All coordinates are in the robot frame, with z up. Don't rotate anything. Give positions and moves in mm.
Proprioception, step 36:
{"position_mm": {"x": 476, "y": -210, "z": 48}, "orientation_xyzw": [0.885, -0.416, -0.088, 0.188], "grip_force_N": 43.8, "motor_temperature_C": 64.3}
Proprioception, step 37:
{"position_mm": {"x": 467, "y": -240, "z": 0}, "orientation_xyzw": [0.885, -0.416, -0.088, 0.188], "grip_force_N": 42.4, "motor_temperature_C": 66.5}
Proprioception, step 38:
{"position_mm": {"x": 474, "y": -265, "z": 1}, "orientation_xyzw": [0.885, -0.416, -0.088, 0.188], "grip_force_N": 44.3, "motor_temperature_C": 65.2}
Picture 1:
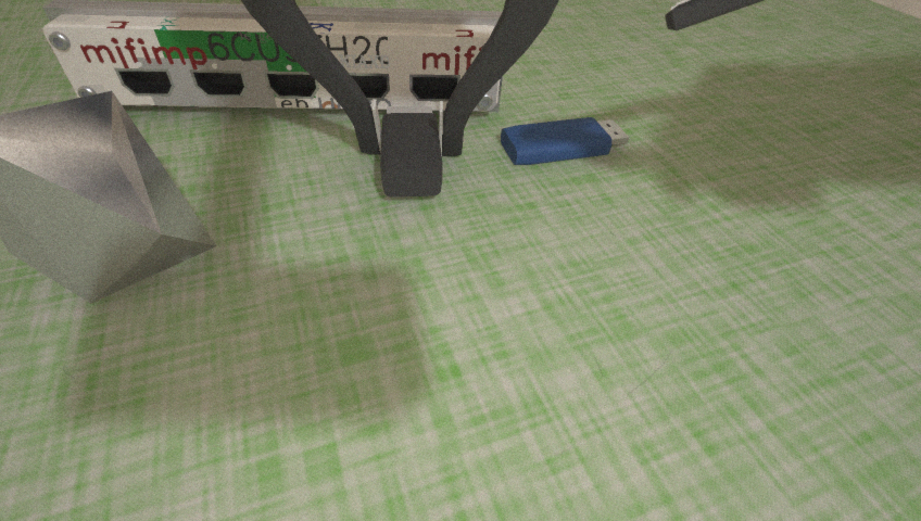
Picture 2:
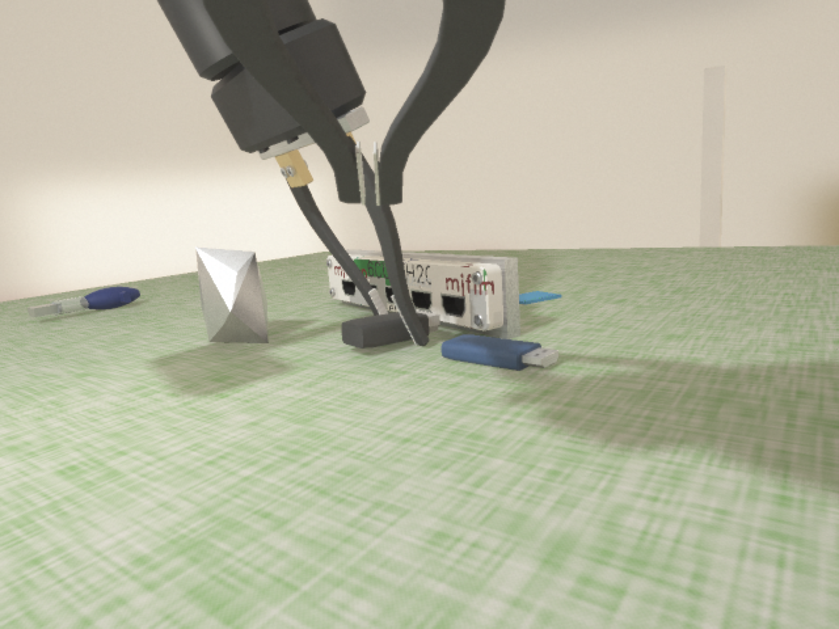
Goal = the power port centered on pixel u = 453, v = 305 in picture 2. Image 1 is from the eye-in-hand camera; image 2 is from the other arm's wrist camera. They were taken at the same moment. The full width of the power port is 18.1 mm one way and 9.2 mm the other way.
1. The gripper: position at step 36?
{"x": 476, "y": -210, "z": 48}

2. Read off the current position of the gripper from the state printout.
{"x": 474, "y": -265, "z": 1}

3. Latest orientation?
[0.885, -0.416, -0.088, 0.188]
